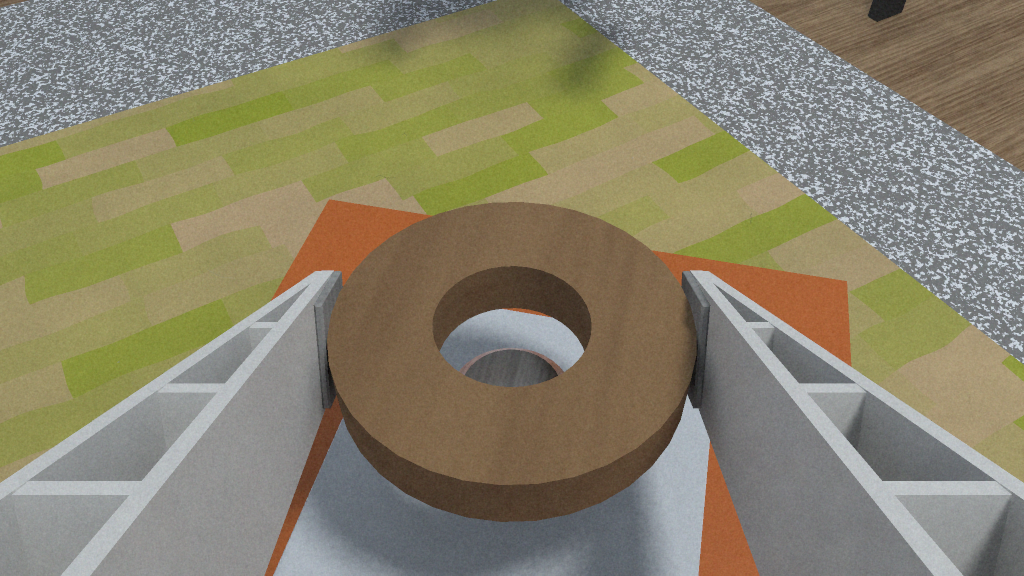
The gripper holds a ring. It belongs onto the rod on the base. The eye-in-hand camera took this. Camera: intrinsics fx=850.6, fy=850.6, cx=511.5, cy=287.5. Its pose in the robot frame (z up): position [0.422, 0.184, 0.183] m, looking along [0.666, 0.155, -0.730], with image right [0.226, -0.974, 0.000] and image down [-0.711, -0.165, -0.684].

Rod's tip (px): (511, 388)
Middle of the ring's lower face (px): (512, 364)
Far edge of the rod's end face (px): (511, 349)
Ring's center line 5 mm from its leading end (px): (512, 343)
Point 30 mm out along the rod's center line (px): (511, 256)
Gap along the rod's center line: 8.0 mm
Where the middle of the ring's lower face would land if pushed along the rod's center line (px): (512, 394)
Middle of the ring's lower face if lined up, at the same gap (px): (511, 358)
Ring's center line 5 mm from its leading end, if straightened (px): (512, 343)

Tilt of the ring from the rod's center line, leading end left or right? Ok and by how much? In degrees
0°

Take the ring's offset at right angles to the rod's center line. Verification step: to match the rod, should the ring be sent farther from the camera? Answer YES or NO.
YES

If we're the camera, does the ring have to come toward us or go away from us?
away from us

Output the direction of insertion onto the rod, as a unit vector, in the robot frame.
[0.00, 0.00, -1.00]

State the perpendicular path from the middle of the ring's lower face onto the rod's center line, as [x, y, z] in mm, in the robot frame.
[1.2, 0.4, 0.0]

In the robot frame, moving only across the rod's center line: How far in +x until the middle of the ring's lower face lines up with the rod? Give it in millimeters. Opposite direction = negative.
1.2

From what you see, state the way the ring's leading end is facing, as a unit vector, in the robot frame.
[0.00, 0.00, -1.00]
